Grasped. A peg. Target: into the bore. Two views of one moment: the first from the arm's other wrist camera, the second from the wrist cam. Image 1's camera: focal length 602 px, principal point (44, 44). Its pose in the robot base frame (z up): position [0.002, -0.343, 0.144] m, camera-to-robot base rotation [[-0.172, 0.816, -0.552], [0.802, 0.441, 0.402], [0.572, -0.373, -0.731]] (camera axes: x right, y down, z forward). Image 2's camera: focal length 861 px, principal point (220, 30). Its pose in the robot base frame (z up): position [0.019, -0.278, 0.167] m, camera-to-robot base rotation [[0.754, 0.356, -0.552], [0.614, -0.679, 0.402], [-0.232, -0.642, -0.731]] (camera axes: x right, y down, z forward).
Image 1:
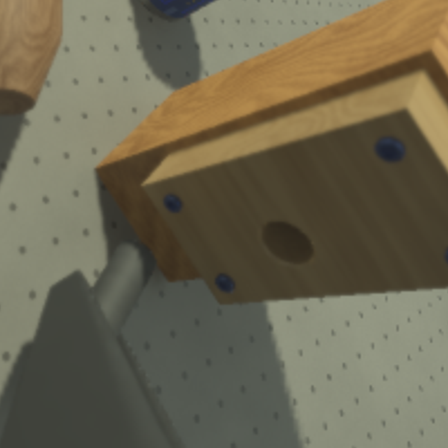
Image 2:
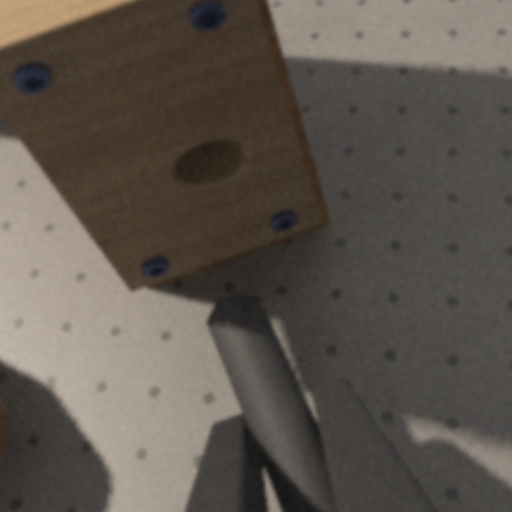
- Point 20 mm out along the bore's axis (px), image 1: (244, 320)

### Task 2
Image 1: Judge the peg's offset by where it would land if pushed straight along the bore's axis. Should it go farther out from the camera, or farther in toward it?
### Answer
Farther in toward the camera, 24.7 mm.
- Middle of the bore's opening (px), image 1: (285, 244)

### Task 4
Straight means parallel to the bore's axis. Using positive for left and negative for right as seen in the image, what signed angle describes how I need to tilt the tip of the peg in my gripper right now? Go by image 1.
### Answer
-6°

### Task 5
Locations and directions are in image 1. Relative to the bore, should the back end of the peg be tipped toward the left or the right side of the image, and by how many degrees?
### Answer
Toward the left side, 6 degrees
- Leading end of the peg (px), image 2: (231, 307)

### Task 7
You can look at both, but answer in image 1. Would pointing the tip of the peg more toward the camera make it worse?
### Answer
Yes

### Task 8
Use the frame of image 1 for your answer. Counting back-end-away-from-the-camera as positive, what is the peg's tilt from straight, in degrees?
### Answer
3 degrees
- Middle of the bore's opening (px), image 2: (211, 165)
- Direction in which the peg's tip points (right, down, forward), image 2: [-0.36, -0.64, 0.68]
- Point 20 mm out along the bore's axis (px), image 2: (253, 303)
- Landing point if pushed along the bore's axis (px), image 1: (147, 241)
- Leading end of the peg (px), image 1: (139, 251)
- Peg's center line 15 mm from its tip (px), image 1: (108, 304)
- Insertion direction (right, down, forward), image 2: [-0.25, -0.69, 0.68]
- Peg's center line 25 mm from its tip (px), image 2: (299, 464)
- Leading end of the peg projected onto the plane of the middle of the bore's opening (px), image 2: (226, 286)

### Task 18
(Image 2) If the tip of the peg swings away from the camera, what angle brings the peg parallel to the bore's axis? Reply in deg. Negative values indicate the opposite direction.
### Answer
-1

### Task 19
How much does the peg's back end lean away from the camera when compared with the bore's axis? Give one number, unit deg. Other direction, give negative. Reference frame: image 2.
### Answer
-1
